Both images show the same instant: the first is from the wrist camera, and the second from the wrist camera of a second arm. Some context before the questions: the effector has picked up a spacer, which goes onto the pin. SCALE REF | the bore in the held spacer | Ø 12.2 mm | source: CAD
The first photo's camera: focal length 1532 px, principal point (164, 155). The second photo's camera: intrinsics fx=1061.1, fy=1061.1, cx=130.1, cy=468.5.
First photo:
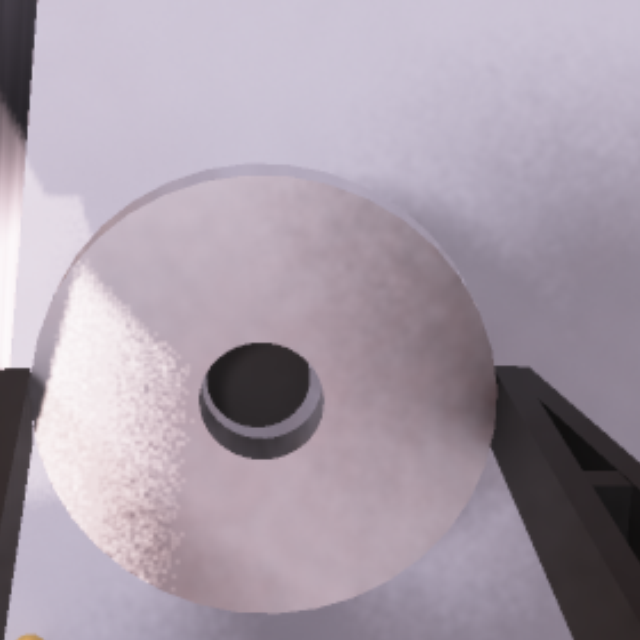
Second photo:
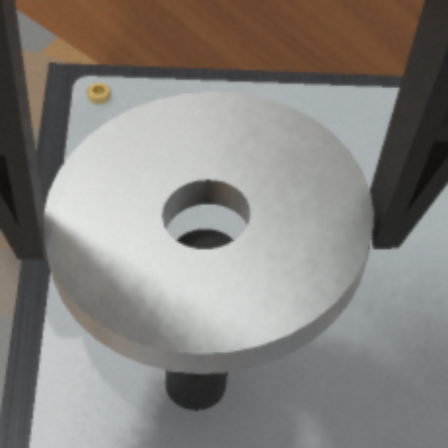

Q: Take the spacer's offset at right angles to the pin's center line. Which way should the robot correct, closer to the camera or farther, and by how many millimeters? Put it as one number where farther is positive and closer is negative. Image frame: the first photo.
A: +0.9 mm

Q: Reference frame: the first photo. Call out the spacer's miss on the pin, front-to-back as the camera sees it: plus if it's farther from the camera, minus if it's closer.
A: -0.9 mm

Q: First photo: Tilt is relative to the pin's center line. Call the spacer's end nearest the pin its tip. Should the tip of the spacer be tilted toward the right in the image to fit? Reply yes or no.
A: no
